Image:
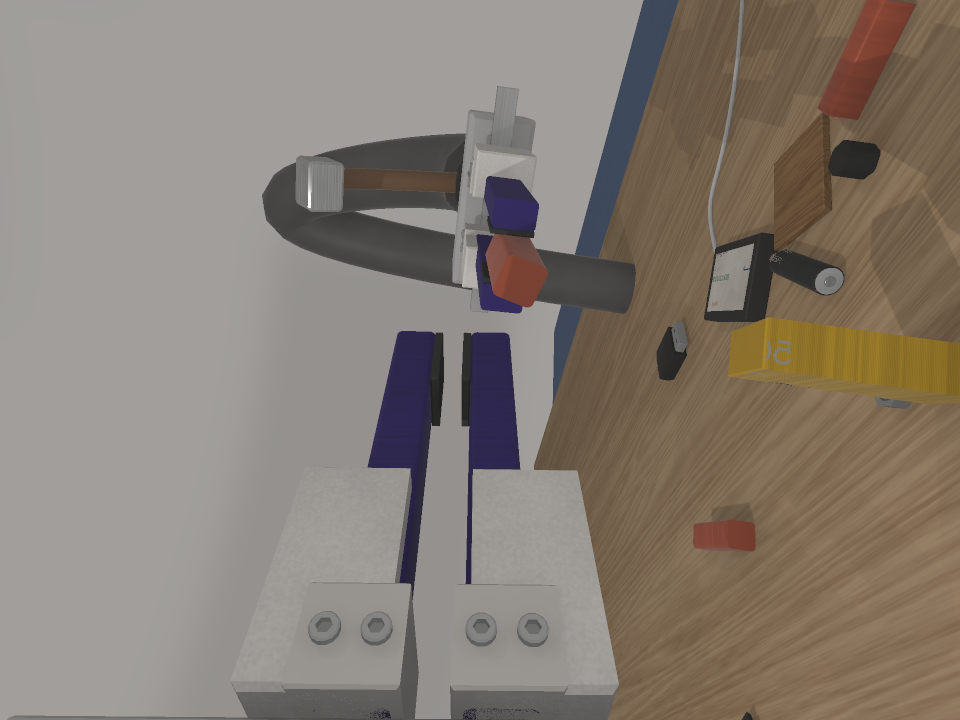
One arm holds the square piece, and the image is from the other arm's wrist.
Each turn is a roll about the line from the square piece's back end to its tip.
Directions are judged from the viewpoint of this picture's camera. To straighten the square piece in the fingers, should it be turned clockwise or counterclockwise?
Counterclockwise
